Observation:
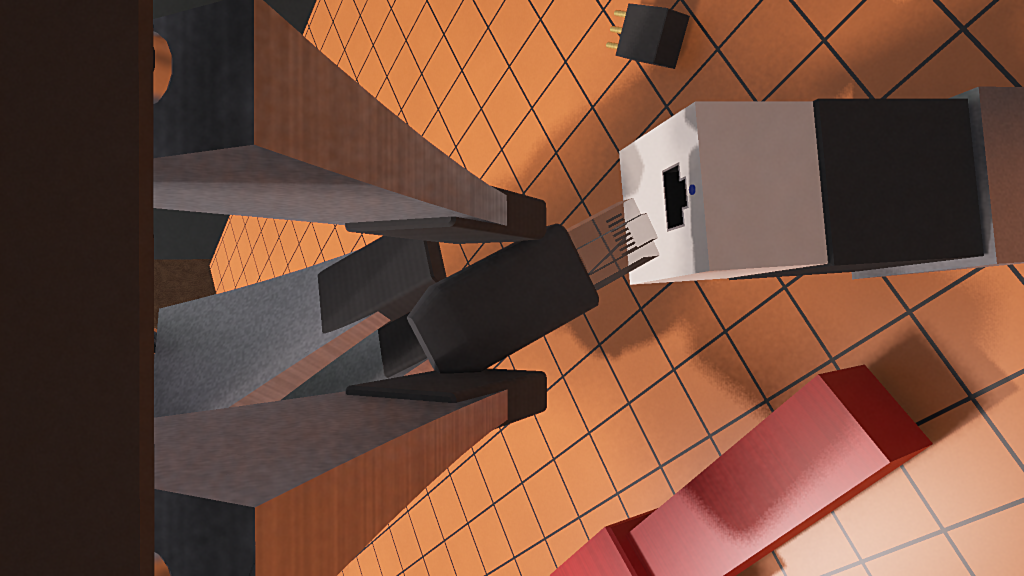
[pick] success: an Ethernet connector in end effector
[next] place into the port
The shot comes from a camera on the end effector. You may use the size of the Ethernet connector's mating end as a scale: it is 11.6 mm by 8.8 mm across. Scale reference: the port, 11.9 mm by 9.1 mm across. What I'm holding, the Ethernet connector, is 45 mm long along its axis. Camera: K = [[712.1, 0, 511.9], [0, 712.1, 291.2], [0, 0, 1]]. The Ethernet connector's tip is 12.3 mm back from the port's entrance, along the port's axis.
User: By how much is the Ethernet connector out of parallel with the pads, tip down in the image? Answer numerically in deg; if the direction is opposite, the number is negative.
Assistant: -27
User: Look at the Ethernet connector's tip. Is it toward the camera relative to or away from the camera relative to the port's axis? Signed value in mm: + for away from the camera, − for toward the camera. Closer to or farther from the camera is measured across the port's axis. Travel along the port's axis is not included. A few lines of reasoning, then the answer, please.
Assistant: Tip at [639, 227], port at [673, 197]
Gap along the axis ≈ 12.3 mm
Pushed straight in, it lands at [699, 225]
Its miss has a component of 25.9 px toward the camera
Scale that way ≈ 2.43 px/mm
Offset = 25.9 / 2.43 = 10.7 mm
Answer: -10.7
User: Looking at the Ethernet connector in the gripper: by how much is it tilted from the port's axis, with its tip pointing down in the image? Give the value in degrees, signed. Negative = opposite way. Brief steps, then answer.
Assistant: Tip at [639, 227]
30 mm back along its center line: [500, 303]
If it were straight, that would be at [480, 235]
The difference has a component of 68.2 px down in the image
At about 5.7 px/mm, that's 68.2 / 5.7 = 12.0 mm
Its tail end leans asin(12.0 / 30) = 24° that way, so its tip points up in the image
Answer: -24
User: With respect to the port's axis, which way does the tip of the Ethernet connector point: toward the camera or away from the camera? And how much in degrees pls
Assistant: Away, 5°
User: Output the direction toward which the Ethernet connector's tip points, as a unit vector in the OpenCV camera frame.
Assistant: [0.85, -0.46, 0.24]
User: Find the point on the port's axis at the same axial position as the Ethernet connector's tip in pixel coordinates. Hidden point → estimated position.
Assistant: [616, 199]
